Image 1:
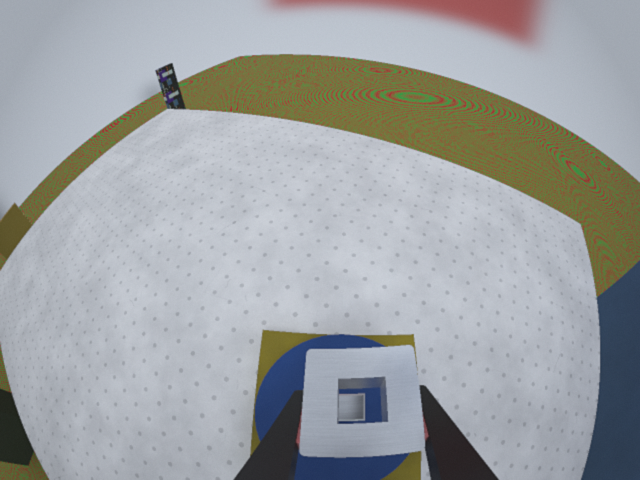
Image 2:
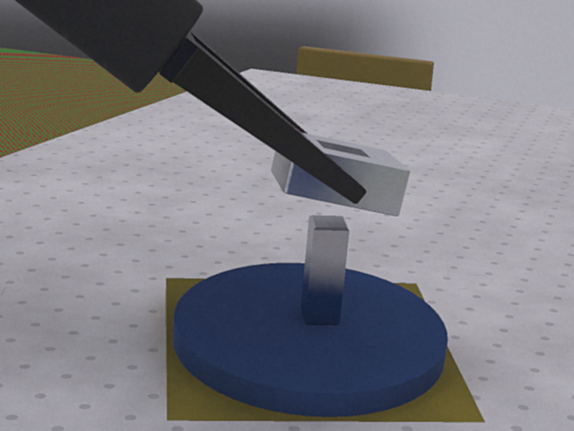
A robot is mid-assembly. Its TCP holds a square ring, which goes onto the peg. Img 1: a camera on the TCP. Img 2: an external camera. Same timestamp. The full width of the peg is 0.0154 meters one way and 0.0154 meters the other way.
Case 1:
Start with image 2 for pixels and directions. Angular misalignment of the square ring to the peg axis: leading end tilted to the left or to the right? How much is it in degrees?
8° left
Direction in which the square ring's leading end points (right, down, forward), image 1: [0.09, 0.74, 0.67]
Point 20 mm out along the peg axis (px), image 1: (358, 407)
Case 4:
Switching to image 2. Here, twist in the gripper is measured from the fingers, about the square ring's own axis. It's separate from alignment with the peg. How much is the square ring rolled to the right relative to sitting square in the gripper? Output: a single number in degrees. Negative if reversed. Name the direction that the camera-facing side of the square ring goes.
0
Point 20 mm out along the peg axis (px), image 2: (333, 177)
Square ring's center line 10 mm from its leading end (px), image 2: (337, 169)
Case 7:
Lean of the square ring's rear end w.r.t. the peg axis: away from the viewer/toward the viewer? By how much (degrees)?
11° away
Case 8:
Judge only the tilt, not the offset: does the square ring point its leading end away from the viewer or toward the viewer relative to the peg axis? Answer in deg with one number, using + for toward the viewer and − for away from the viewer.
11
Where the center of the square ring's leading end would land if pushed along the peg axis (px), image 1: (354, 407)
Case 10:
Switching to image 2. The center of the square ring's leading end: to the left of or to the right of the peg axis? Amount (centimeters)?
0.01 cm right
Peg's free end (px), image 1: (351, 407)
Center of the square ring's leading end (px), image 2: (332, 192)
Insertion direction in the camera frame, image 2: [-0.08, 0.92, 0.37]
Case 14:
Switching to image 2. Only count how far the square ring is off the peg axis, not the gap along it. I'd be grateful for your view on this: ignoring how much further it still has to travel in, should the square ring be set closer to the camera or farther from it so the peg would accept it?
farther
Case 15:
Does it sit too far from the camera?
No.
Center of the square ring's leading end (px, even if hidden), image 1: (360, 407)
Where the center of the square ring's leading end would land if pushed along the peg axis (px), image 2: (329, 223)
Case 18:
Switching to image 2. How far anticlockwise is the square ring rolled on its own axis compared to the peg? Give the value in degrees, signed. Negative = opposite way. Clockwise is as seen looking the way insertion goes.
0
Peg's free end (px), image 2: (329, 221)
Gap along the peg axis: 1.39 cm
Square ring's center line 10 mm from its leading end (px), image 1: (361, 404)
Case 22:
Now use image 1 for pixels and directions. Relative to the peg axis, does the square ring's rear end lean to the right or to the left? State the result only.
Left
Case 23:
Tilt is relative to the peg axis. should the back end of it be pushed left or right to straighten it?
right
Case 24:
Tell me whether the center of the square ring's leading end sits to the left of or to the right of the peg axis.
Right
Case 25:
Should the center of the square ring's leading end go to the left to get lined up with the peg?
Yes
